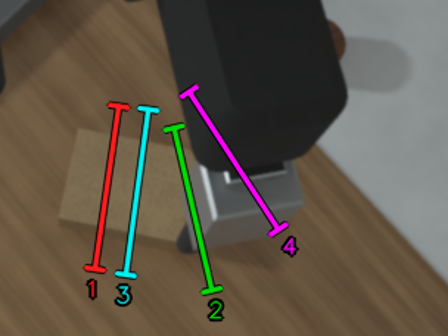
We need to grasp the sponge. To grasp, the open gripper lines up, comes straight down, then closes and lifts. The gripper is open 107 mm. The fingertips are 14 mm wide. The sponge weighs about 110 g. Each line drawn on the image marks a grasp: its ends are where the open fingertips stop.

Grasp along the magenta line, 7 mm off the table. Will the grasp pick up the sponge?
No.
